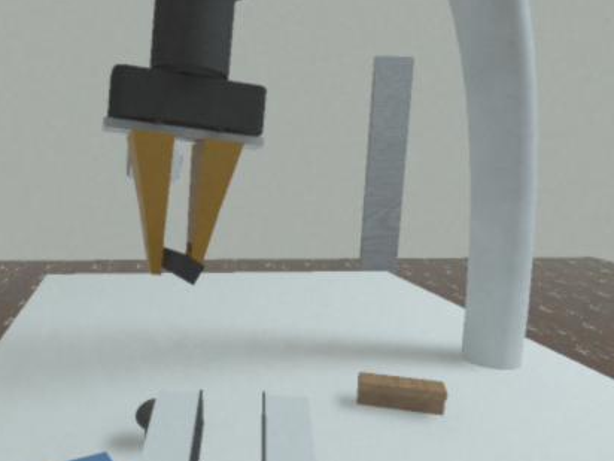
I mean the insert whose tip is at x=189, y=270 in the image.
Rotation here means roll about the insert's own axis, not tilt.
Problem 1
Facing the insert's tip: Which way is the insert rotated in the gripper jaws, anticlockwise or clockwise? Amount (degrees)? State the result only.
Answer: 27° clockwise

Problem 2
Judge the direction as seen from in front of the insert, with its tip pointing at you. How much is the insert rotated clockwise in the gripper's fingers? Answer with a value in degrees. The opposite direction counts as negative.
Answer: 27
